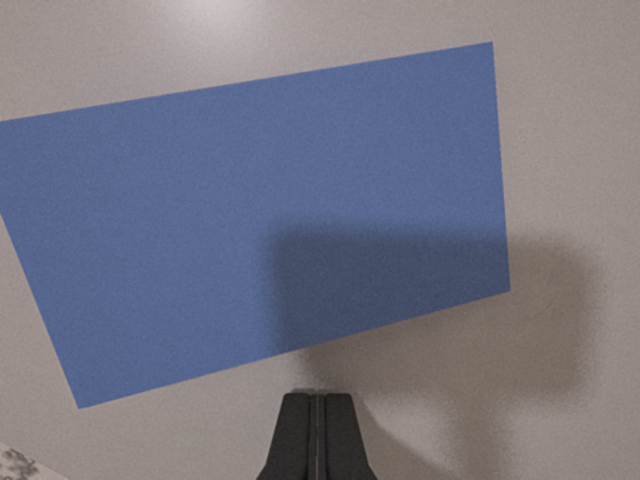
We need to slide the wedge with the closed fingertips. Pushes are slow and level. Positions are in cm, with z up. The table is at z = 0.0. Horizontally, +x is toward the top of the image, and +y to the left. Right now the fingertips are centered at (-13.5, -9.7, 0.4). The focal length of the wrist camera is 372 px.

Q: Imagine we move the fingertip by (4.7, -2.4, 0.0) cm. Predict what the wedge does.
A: It slides, and turns counterclockwise by about 25° (seen from above).
